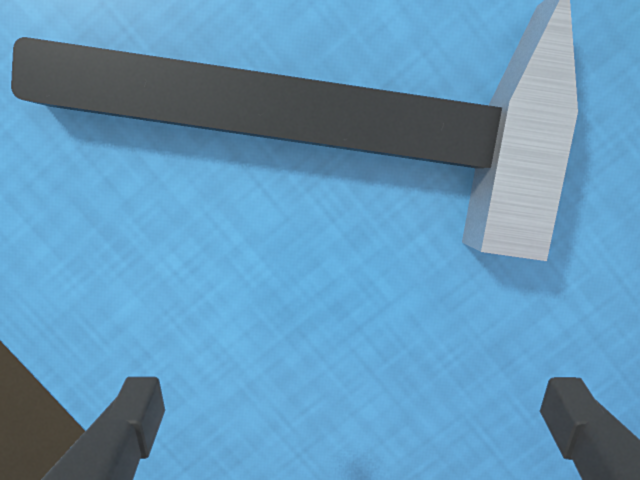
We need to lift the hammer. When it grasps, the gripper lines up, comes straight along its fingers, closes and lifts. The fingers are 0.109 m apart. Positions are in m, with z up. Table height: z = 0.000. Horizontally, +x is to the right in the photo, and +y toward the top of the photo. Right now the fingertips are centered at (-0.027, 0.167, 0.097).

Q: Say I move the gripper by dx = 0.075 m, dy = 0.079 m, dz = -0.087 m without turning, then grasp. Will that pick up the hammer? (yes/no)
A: no

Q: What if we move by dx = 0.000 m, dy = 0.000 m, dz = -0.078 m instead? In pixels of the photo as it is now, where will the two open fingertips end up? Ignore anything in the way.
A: (218, 315) and (463, 315)
